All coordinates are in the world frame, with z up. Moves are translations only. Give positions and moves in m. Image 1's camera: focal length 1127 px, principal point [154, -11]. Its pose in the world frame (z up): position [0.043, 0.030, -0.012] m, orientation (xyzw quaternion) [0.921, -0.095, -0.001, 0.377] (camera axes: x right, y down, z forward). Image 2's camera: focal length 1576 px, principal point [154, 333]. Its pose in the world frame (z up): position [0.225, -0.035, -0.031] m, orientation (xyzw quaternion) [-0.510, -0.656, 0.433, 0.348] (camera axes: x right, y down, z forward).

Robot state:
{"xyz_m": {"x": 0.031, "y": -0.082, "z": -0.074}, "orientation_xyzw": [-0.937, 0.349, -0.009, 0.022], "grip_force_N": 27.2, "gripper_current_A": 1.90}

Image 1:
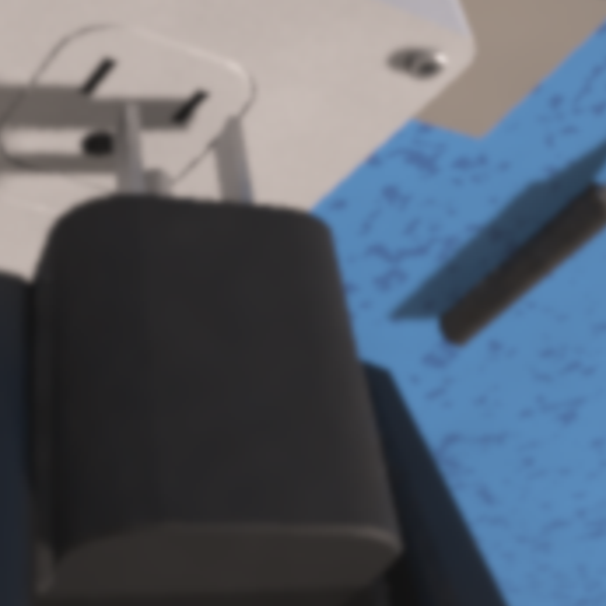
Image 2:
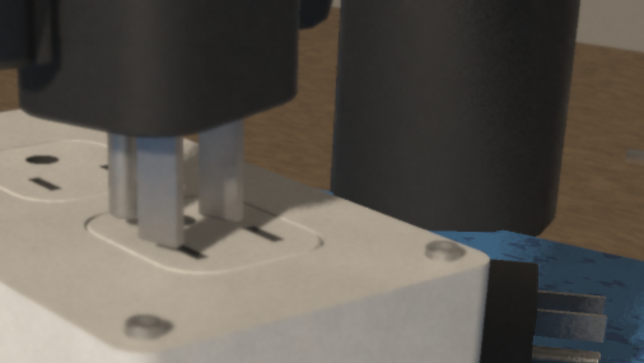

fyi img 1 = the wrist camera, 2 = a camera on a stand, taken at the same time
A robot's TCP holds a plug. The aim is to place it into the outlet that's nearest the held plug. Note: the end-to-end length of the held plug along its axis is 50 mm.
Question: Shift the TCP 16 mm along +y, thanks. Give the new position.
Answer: {"x": 0.031, "y": -0.066, "z": -0.074}
